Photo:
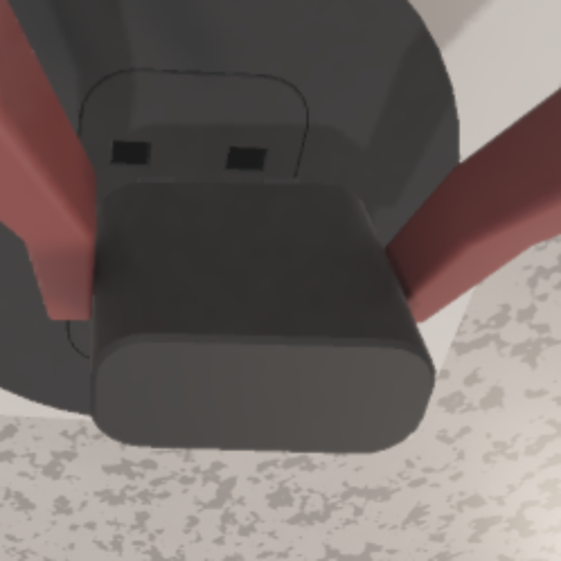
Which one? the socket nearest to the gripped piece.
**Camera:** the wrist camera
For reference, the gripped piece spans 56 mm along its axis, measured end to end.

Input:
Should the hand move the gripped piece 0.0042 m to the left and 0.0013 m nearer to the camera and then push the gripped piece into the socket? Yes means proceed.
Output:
No. Roll the gripped piece 3 degrees clockwise, as seen from its tail end. Then make that move, and push it straight in.
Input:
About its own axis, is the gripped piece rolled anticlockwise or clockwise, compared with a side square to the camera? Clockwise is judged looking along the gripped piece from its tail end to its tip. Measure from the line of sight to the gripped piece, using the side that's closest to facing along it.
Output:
Clockwise
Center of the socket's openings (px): (188, 156)
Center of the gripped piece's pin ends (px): (217, 185)
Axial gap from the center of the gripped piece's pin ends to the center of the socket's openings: 0.0106 m
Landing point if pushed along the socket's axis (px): (211, 157)
